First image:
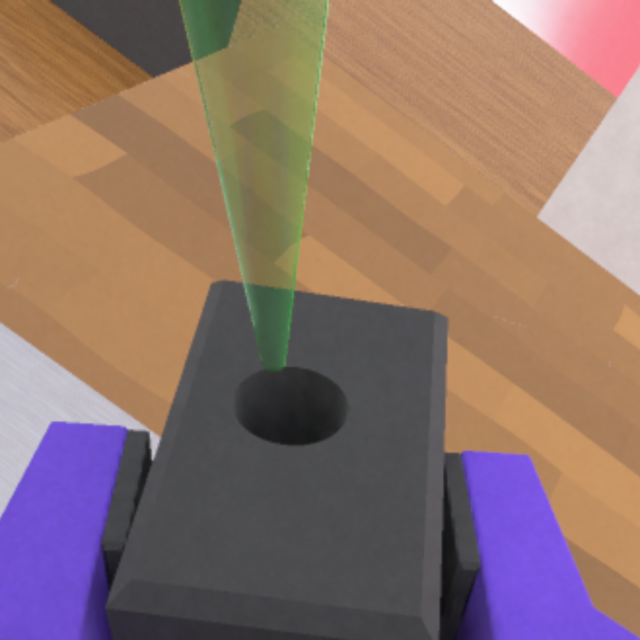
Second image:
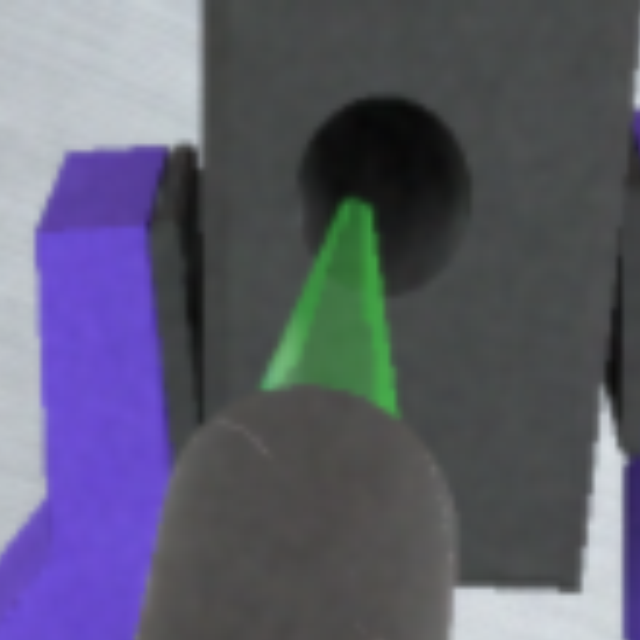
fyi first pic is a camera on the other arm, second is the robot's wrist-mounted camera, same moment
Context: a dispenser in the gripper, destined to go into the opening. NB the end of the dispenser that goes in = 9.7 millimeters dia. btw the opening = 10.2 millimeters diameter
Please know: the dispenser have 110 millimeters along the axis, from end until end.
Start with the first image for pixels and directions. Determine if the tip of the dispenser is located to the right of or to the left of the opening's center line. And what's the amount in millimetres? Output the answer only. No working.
Left, 1.6 mm

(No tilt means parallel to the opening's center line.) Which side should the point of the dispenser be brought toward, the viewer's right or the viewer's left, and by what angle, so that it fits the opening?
The viewer's left, 3°

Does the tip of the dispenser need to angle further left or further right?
Further left

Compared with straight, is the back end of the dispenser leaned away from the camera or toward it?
Toward the camera

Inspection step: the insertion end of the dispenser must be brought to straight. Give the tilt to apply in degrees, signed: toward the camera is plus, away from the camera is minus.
5°
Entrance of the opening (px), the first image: [290, 404]
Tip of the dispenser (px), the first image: [273, 363]
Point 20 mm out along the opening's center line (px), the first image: [303, 175]
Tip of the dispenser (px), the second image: [354, 219]
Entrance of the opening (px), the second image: [383, 199]
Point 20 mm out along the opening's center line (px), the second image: [383, 331]
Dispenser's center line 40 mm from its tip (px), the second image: [300, 605]
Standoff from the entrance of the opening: 4.0 mm
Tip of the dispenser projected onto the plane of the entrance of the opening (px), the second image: [355, 194]
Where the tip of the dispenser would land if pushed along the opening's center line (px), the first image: [272, 400]
